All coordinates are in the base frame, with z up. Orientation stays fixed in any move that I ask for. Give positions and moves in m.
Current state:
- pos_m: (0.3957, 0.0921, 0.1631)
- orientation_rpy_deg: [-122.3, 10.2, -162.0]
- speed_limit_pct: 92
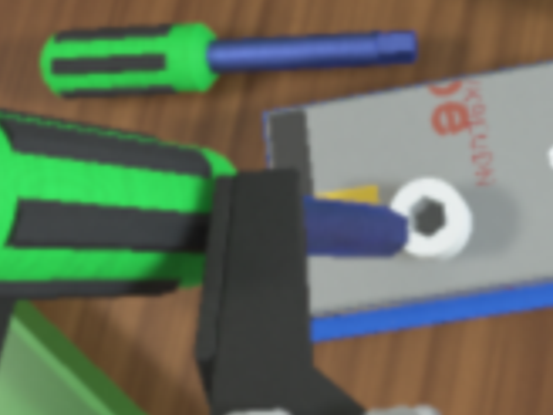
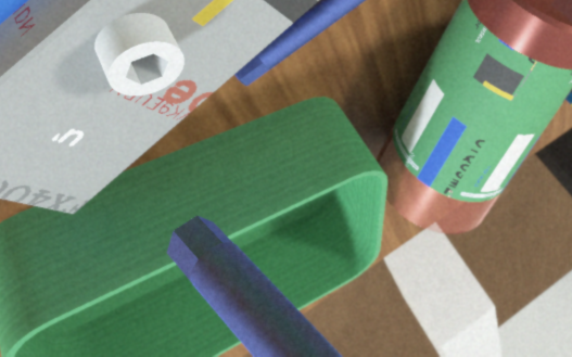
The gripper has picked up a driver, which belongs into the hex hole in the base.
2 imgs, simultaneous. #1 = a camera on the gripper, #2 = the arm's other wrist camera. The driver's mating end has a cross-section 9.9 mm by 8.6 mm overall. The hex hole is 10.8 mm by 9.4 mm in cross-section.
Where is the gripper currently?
(0.3957, 0.0921, 0.1631)
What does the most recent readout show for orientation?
[-122.3, 10.2, -162.0]
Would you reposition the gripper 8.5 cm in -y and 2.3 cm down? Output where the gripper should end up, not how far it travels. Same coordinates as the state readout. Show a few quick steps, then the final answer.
Now at (0.3957, 0.0921, 0.1631)
Move by (0.0000, -0.0850, -0.0230)
x: 0.3957 + 0.0000 = 0.3957
y: 0.0921 - 0.0850 = 0.0071
z: 0.1631 - 0.0230 = 0.1401
So: (0.3957, 0.0071, 0.1401)
